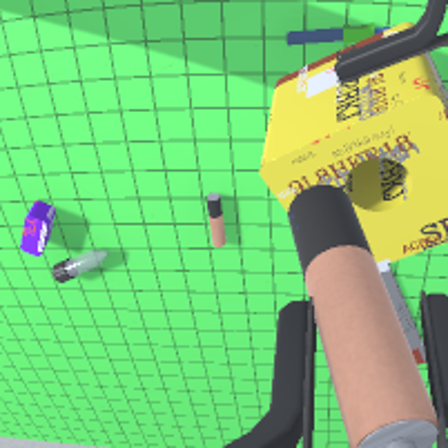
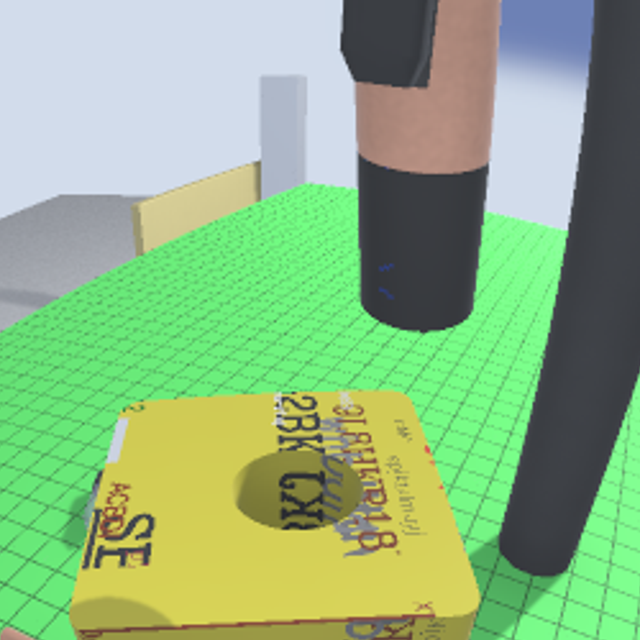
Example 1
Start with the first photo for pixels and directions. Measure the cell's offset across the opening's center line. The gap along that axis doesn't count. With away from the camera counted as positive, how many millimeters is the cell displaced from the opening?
-7.9 mm

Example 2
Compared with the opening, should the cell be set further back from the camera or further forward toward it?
Further back

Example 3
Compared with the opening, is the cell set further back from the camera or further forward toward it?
Further forward

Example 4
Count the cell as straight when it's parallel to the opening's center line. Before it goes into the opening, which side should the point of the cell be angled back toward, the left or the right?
It should be angled back toward the right.

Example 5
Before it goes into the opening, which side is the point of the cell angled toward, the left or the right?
It's angled toward the left.

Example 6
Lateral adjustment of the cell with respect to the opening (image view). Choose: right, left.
Right
